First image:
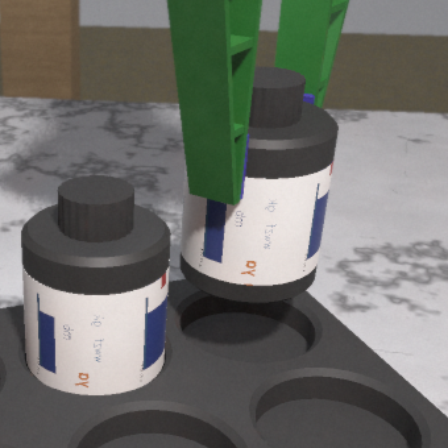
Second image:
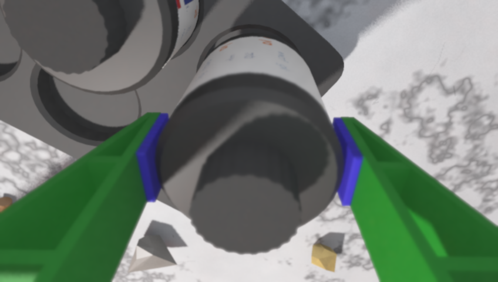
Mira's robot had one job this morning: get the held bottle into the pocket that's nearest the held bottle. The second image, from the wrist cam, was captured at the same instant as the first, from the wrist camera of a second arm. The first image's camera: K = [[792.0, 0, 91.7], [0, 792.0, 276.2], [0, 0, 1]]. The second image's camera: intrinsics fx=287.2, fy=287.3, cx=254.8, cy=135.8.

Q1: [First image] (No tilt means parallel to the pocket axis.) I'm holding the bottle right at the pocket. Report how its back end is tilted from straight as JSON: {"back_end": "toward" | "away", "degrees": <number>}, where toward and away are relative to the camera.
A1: {"back_end": "toward", "degrees": 1.8}

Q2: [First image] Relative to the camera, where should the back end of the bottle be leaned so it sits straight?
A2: Away from the camera

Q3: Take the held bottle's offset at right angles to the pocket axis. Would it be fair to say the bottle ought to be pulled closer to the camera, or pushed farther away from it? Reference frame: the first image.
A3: pulled

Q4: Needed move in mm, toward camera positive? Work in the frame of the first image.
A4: 2.8 mm

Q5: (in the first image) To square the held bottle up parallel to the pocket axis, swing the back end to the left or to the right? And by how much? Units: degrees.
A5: right, 0.2 deg
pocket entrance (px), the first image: (247, 320)
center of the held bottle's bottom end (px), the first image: (246, 271)
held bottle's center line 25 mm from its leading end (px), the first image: (253, 205)
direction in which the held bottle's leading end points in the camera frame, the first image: [0.01, 0.86, 0.51]
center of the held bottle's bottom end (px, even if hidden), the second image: (255, 90)
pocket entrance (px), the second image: (251, 82)
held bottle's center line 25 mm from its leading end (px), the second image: (252, 120)
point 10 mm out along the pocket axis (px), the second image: (251, 90)
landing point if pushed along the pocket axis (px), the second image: (255, 75)
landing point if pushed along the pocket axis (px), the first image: (241, 316)
